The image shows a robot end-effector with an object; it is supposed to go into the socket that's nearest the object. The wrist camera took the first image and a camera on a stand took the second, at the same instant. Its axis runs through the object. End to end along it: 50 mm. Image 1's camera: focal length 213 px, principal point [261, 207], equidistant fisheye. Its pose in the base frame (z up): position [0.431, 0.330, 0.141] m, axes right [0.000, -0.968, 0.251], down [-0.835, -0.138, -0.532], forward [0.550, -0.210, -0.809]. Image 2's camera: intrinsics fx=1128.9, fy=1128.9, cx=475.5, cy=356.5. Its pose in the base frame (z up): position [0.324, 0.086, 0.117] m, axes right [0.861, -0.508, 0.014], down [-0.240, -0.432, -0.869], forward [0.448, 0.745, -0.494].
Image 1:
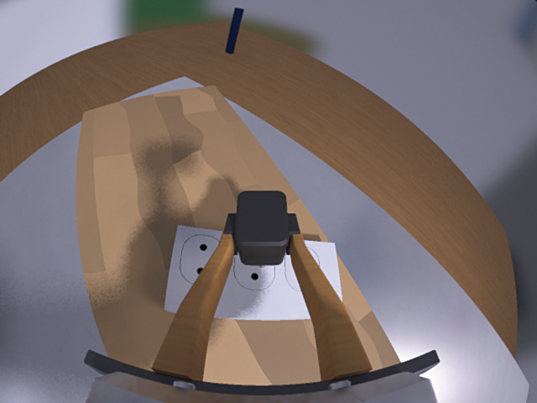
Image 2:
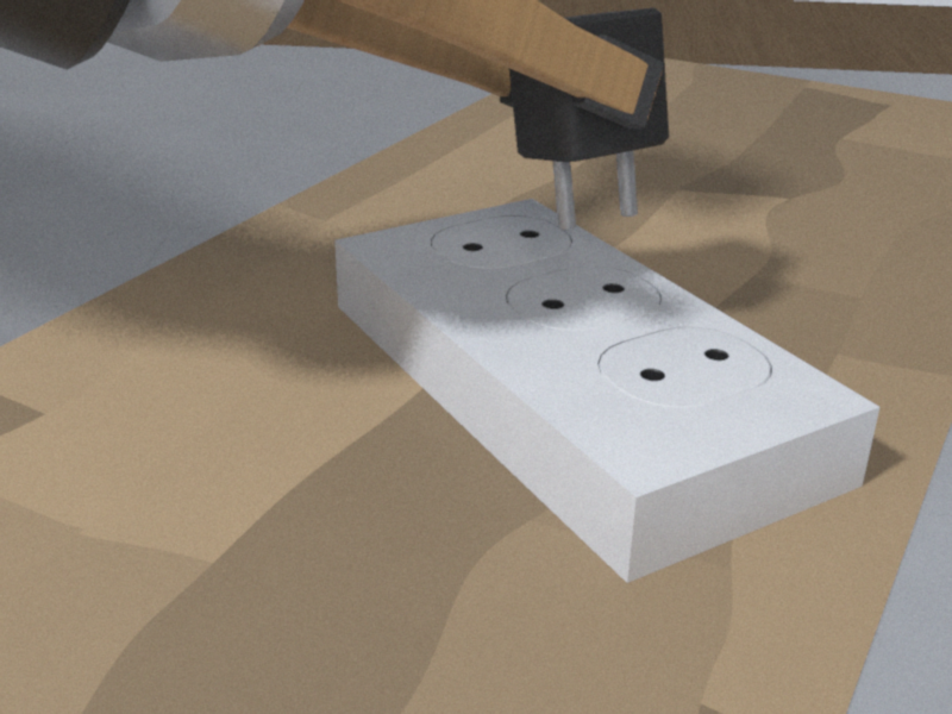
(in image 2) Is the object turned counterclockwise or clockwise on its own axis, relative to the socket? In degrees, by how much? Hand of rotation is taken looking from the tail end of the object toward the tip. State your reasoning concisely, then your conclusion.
Across its tip, its midline runs from [560, 231] to [635, 213]
Matched to the socket, that would run from [560, 231] to [635, 213]
So it's rolled about 0°
=> 0 degrees
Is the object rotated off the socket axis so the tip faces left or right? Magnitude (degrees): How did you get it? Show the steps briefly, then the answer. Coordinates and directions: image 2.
Tip at [598, 222]
30 mm back along its center line: [589, 100]
If it were straight, that would be at [607, 104]
The difference has a component of 18.9 px left
At about 4.2 px/mm, that's 18.9 / 4.2 = 4.5 mm
Its tail end leans asin(4.5 / 30) = 9° that way, so its tip points right
=> 9 degrees right
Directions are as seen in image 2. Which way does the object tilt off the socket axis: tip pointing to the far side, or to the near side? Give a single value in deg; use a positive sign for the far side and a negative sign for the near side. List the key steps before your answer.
If it were straight, the object would be seen about 67° from end-on
It's seen about 79° from end-on
Its tail end leans 79 - 67 = 12° to the far side, so its tip points to the near side
=> -12
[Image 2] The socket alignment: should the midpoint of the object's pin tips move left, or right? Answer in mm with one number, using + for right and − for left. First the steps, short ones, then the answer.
Tip at [598, 222], socket at [583, 296]
Gap along the axis ≈ 20.1 mm
Pushed straight in, it lands at [593, 294]
Its miss has a component of 9.7 px right
Scale that way ≈ 3.89 px/mm
Offset = 9.7 / 3.89 = 2.5 mm
=> -2.5
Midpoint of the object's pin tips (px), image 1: [261, 252]
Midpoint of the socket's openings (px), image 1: [254, 264]
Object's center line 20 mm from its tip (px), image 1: [261, 240]
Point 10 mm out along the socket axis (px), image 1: [257, 260]
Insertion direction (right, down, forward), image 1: [-0.25, 0.53, 0.81]
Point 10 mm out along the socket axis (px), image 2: [586, 260]
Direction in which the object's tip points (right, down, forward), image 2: [0.11, 0.95, 0.29]
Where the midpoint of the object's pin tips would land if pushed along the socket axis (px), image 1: [255, 261]
